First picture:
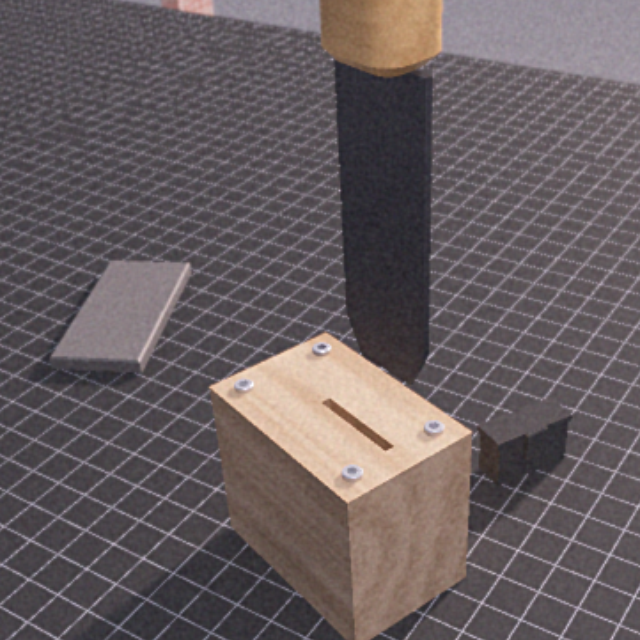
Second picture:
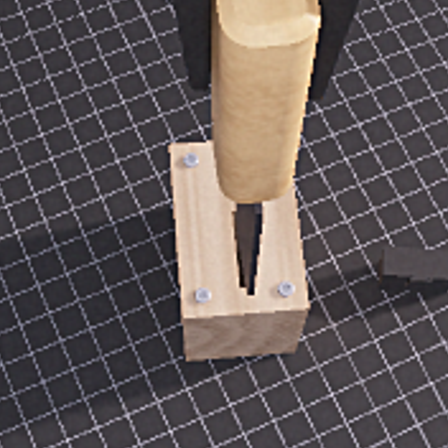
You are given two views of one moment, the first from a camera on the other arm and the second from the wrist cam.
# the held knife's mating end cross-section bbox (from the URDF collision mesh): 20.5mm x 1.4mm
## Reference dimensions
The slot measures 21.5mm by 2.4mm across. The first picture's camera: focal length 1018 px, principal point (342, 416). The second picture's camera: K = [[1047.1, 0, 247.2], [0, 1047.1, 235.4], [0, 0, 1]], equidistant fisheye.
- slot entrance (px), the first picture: (356, 423)
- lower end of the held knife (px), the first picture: (387, 369)
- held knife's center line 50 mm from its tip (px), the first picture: (382, 112)
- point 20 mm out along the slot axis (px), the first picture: (353, 343)
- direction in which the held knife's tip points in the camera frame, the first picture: [0.04, 0.77, 0.63]
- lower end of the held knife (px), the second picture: (243, 264)
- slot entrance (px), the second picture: (240, 248)
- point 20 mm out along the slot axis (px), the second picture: (243, 219)
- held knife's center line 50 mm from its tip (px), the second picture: (250, 180)
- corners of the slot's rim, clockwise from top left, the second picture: (231, 211), (241, 210), (249, 287), (239, 288)
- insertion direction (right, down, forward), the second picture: [-0.04, 0.36, 0.93]
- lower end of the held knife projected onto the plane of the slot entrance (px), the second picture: (240, 291)
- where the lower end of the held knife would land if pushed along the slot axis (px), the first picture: (388, 453)
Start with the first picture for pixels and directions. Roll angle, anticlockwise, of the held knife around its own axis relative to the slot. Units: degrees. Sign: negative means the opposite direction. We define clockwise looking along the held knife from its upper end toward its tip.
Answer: 3.0
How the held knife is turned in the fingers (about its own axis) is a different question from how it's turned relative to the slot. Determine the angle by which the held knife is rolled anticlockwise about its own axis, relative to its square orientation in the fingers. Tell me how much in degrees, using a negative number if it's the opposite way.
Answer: 13.0
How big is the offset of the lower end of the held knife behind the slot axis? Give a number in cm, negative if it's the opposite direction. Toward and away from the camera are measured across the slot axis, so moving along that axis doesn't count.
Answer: -0.98
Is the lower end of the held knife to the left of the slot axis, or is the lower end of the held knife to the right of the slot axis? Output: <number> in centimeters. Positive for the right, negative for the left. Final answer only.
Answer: 0.63
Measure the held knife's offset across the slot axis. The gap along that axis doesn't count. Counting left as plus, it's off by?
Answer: -6.3 mm
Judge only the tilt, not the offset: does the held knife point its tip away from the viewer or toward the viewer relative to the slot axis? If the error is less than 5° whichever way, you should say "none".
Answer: none
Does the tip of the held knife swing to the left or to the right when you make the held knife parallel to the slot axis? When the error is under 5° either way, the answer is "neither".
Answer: neither
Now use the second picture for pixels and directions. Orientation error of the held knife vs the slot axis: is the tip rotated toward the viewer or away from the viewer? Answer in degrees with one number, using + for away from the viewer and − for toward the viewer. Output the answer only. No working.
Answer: 1.2
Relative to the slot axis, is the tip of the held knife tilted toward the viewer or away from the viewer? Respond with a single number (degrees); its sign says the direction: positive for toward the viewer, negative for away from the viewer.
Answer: -1.2
